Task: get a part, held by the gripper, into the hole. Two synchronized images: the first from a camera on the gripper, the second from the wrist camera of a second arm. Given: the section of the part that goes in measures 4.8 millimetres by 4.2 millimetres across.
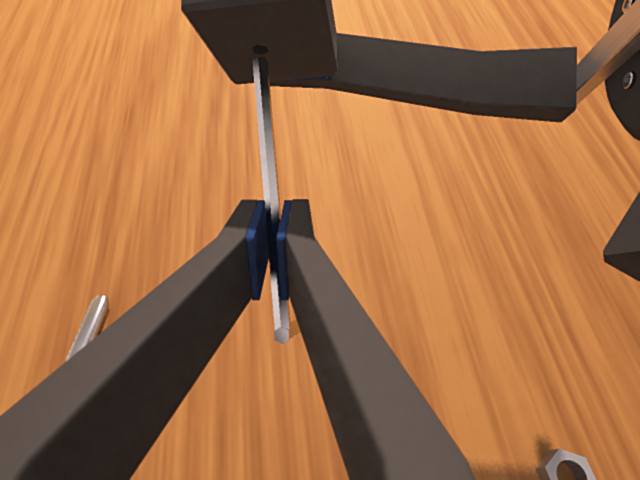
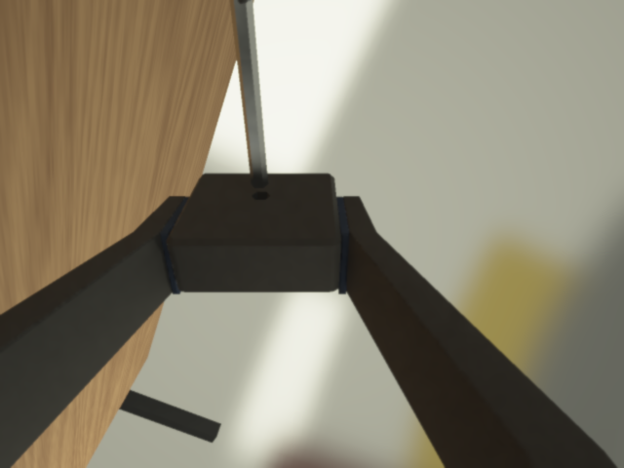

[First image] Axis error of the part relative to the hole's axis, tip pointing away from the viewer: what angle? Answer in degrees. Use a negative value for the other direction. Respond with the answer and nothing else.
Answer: 1
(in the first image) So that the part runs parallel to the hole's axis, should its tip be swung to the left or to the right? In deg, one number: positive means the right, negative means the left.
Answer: 4
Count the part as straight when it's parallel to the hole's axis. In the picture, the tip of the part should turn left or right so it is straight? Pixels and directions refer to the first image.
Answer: right
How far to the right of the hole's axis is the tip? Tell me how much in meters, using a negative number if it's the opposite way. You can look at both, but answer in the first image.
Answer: 0.0000
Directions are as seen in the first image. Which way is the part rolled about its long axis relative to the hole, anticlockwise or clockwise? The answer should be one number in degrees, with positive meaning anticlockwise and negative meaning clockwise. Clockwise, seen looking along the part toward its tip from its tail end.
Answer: 0
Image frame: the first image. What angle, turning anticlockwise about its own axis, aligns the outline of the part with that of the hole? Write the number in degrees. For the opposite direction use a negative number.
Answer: 0
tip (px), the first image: x=260, y=60
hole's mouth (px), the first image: x=259, y=49
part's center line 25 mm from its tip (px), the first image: x=266, y=138
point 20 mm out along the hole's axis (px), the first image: x=260, y=112
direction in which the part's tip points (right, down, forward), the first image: [-0.10, -0.99, 0.12]
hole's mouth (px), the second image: x=261, y=195
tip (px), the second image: x=259, y=184
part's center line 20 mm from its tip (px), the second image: x=252, y=114
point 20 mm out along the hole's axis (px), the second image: x=255, y=126
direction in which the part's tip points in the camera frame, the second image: [0.00, 0.78, 0.62]
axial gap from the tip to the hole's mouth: 0.0034 m
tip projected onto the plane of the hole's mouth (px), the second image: x=260, y=195
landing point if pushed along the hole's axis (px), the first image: x=260, y=50
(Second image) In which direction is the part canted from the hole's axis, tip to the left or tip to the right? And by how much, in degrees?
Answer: 1° right
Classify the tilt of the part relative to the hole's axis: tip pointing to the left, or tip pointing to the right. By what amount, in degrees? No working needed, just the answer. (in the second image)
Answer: 1° right
